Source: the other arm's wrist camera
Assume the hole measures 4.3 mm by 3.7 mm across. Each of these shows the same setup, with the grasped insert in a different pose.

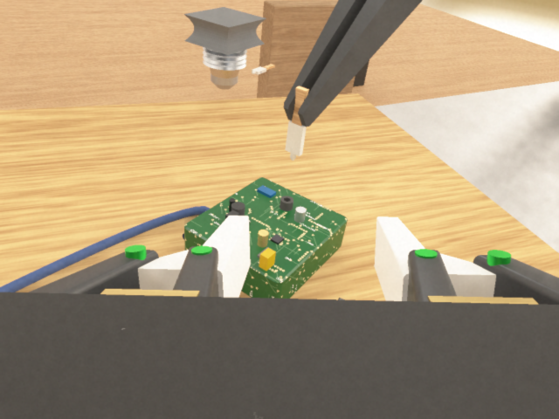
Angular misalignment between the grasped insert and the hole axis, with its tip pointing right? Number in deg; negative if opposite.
0

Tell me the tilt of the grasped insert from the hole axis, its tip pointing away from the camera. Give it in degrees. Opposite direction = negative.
0
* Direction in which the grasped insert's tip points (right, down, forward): [-0.10, 0.80, 0.59]

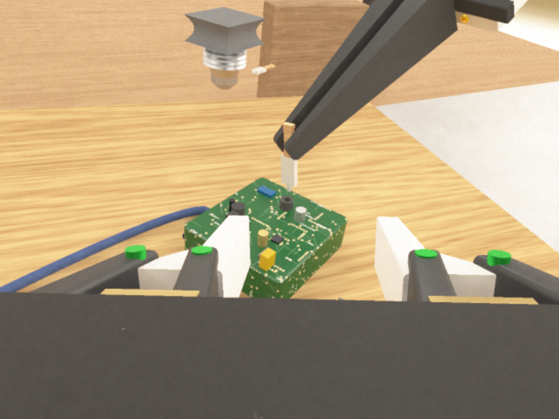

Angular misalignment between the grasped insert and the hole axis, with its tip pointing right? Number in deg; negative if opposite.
7

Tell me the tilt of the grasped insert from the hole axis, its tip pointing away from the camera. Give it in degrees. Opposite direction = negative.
-5
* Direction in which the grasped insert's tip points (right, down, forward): [0.02, 0.86, 0.51]

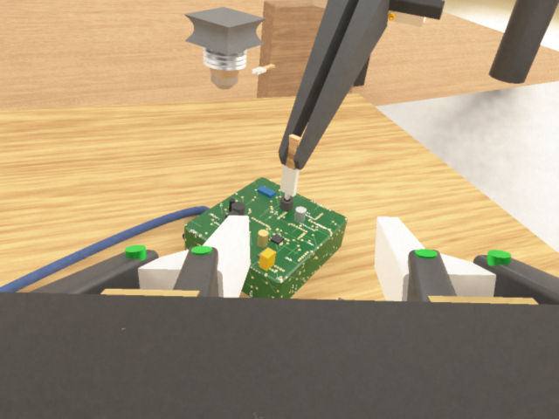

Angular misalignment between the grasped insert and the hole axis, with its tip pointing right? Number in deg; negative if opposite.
0

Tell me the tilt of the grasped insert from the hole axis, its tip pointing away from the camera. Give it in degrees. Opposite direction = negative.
0
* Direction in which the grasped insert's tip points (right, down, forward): [-0.10, 0.80, 0.59]

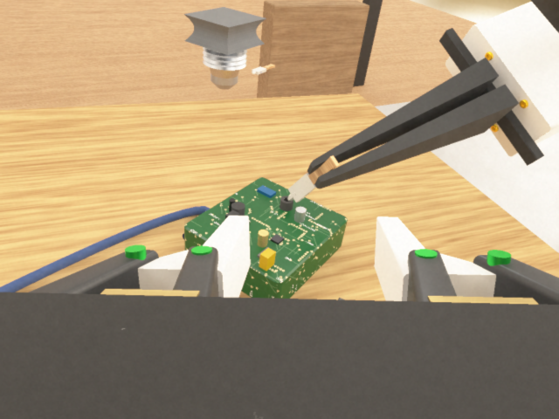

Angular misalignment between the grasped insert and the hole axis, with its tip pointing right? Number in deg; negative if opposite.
-31

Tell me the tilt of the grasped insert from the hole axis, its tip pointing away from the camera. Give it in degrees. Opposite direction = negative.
13
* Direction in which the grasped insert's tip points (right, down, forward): [-0.58, 0.48, 0.66]

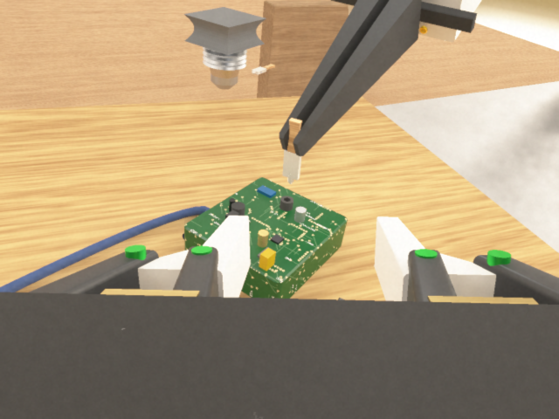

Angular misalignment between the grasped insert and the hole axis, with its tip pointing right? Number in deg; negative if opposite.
3

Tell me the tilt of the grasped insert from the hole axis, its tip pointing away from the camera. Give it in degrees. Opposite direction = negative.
5
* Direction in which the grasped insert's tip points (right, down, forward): [-0.05, 0.75, 0.66]

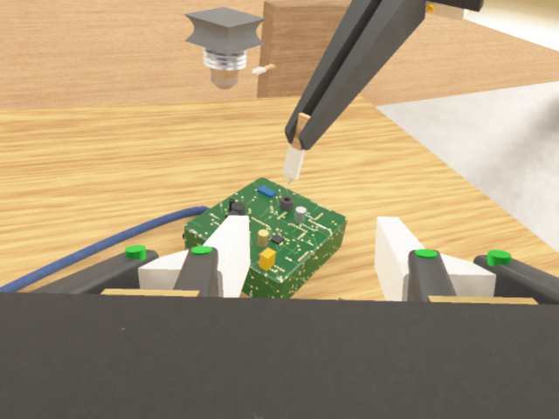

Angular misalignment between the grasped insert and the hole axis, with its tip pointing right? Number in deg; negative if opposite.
-5

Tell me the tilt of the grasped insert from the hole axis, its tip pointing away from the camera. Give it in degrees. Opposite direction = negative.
-7
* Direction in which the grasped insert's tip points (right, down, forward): [-0.21, 0.85, 0.48]

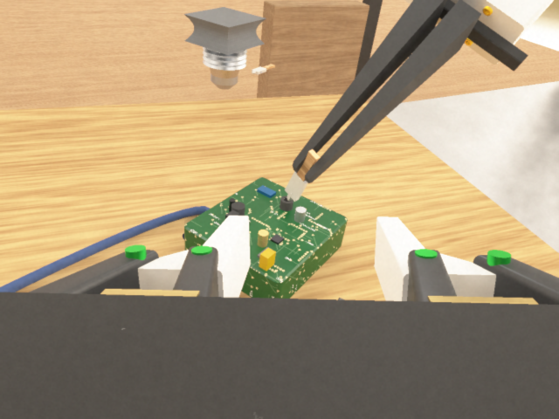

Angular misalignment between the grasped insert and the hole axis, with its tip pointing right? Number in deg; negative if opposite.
-14

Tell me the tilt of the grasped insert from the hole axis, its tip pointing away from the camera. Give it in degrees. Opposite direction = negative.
17
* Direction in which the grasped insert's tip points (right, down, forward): [-0.31, 0.55, 0.77]

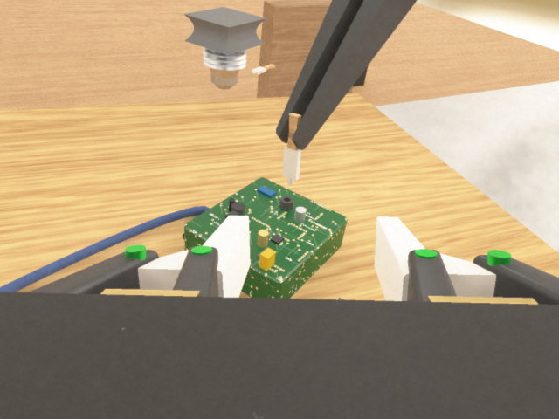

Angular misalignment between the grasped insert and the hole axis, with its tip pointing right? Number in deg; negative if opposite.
3

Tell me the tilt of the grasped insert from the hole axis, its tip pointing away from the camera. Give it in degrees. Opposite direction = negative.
-8
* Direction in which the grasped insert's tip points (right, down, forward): [-0.05, 0.88, 0.47]
